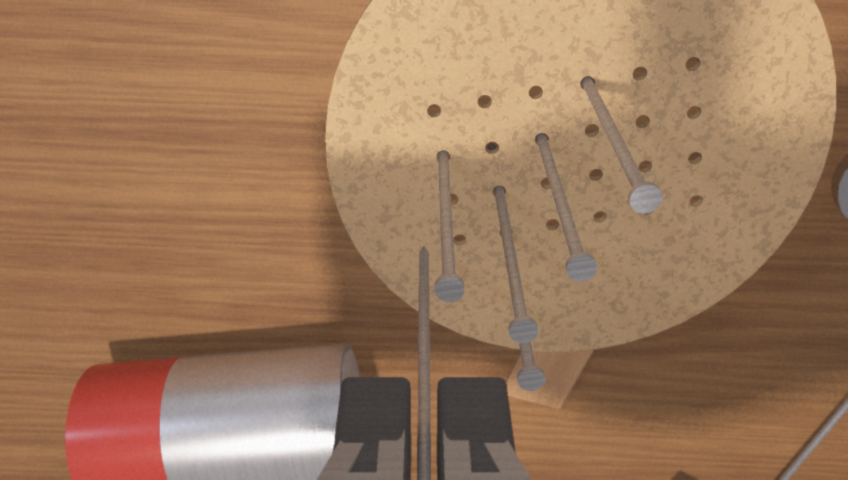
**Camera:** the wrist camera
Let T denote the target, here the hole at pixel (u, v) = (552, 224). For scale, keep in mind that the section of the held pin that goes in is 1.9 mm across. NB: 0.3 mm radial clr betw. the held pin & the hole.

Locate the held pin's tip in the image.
(424, 246)

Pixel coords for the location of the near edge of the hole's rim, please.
(552, 219)

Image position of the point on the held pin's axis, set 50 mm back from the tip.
(424, 431)

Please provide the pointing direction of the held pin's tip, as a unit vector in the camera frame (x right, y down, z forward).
[0.00, -0.51, 0.86]

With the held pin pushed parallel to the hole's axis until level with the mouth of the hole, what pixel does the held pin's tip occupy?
(424, 242)

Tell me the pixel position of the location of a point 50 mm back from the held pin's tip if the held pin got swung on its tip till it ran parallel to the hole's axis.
(424, 431)

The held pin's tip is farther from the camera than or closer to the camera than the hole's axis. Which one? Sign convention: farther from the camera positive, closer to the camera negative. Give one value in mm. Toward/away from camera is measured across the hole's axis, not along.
0

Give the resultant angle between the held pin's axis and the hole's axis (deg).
0°

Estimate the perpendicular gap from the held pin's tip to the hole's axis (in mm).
25 mm
